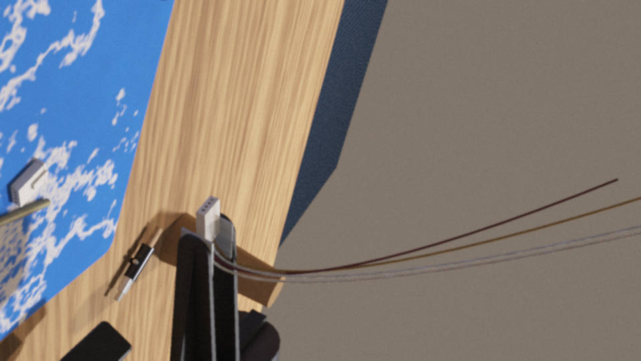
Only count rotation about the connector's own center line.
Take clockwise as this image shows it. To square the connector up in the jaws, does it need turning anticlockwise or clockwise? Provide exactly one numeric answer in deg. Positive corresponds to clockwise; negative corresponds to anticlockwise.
6

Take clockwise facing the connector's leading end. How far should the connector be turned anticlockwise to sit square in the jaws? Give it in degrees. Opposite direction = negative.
-6

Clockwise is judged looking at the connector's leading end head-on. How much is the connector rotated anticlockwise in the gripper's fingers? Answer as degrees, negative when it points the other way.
6
